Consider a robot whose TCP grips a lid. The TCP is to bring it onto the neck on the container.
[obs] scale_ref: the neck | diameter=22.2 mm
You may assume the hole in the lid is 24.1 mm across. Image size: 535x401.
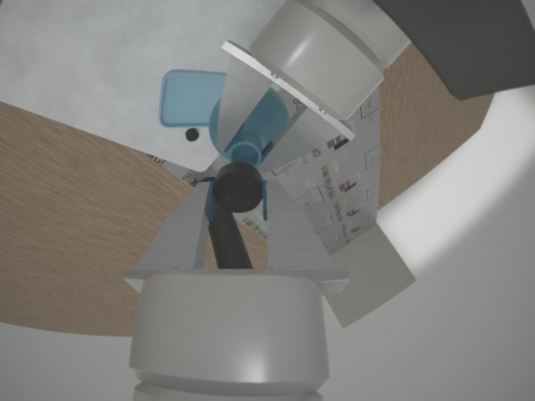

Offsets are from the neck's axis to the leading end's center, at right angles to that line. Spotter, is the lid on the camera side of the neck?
No
